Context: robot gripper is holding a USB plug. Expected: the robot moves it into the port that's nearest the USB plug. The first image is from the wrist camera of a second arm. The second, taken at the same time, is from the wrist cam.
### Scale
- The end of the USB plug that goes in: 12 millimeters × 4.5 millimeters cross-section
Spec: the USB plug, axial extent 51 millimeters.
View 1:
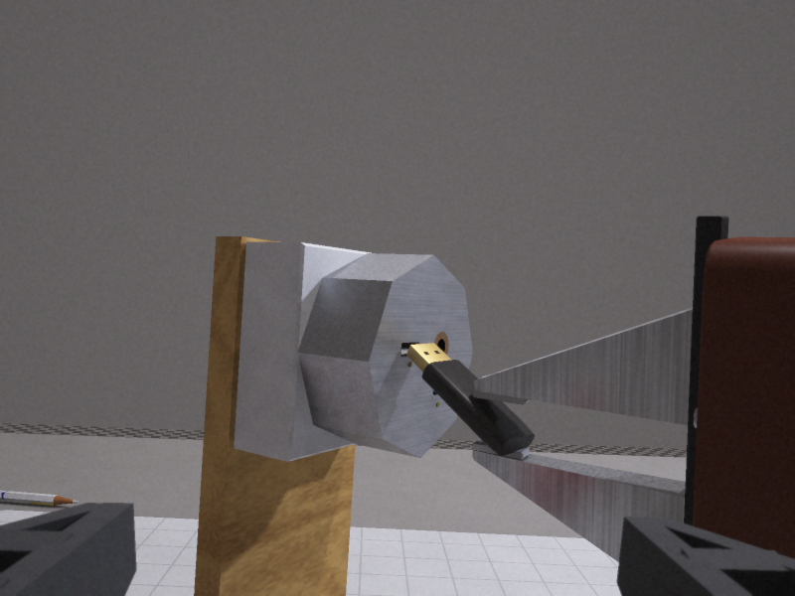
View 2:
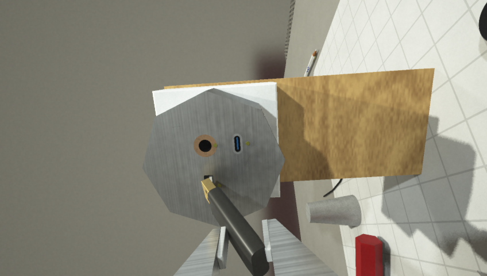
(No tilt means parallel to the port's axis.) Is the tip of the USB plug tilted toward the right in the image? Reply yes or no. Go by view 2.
no
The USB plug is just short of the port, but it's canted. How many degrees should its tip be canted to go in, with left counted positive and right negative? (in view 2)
-33°
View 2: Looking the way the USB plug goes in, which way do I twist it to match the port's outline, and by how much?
Clockwise, 7°
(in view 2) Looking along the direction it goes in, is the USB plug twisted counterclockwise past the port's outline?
Yes.
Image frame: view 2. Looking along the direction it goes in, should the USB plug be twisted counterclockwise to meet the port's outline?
No.
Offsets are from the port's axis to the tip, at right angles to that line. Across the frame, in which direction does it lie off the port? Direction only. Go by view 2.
left
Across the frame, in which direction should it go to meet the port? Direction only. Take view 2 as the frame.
right
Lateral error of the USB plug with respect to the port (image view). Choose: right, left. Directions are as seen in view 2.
Left
